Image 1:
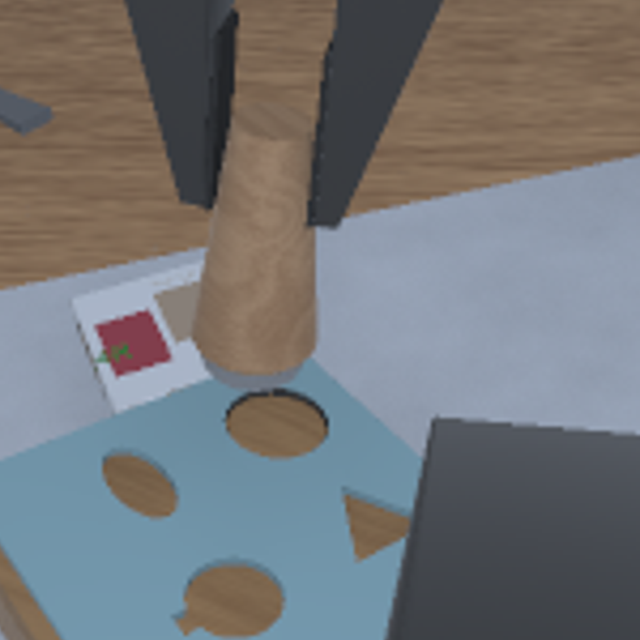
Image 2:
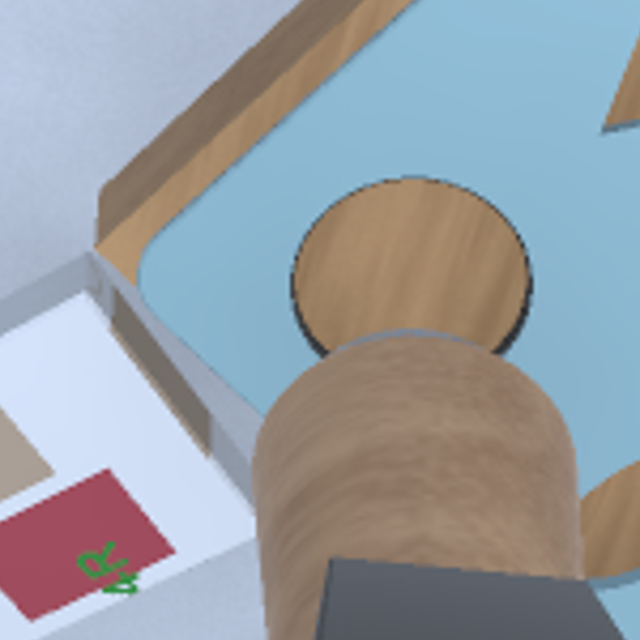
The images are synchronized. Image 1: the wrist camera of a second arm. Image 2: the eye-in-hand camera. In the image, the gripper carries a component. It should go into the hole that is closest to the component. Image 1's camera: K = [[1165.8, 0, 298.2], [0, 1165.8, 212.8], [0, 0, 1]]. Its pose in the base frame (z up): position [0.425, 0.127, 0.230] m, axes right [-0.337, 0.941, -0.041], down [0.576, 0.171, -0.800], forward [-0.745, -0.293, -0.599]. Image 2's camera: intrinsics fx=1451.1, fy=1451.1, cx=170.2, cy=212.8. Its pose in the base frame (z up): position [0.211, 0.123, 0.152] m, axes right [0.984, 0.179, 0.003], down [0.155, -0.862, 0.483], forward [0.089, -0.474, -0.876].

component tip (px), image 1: (252, 359)
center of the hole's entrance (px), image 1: (277, 421)
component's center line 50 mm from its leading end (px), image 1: (268, 170)
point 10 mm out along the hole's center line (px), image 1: (280, 389)
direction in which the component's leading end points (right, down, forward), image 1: [-0.09, 0.85, 0.52]
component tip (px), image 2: (409, 435)
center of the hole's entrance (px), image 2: (410, 289)
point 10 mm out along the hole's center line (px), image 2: (414, 333)
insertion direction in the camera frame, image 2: [0.11, -0.38, 0.92]
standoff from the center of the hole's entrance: 17 mm
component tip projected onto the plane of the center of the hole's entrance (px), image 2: (402, 351)
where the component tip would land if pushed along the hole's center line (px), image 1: (247, 415)
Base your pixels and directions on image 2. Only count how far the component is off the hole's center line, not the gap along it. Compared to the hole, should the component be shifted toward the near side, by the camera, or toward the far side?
Toward the near side, 7 mm.
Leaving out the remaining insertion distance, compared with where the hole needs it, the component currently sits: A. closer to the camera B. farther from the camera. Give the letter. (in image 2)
B
